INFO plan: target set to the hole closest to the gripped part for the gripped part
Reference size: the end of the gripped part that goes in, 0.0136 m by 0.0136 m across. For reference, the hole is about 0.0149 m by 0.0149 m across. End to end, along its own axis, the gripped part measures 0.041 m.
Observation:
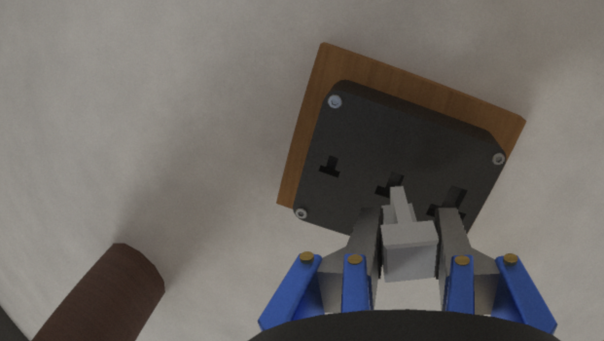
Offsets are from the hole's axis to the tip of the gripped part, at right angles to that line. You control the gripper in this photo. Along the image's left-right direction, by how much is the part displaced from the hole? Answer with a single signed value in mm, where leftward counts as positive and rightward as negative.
-1.6 mm
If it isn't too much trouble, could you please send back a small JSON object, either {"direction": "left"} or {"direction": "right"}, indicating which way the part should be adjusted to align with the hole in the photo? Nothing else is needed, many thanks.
{"direction": "left"}
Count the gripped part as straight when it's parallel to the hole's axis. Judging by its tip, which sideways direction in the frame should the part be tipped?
Right
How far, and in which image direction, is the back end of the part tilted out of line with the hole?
6° to the right
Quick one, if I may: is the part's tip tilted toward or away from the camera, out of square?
Toward
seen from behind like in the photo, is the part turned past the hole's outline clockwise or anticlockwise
anticlockwise
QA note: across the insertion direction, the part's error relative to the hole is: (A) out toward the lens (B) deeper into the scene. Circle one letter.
A
